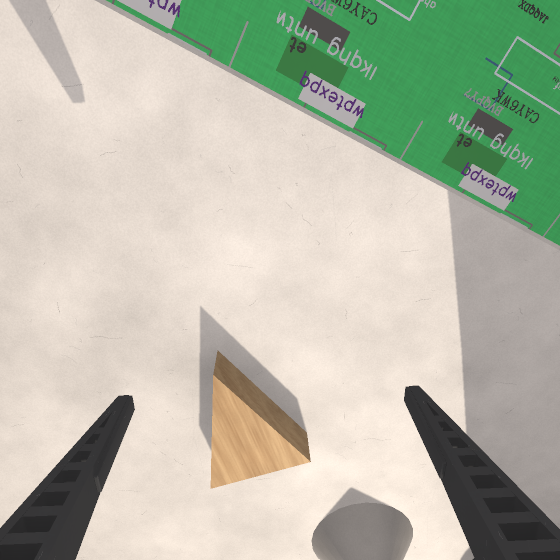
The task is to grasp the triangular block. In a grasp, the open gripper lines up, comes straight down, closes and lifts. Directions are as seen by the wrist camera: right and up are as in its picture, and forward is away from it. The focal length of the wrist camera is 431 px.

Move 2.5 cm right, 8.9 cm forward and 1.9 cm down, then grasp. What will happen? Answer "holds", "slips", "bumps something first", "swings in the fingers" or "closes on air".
bumps something first

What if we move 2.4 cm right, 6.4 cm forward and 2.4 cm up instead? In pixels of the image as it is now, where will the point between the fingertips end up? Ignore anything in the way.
[320, 317]
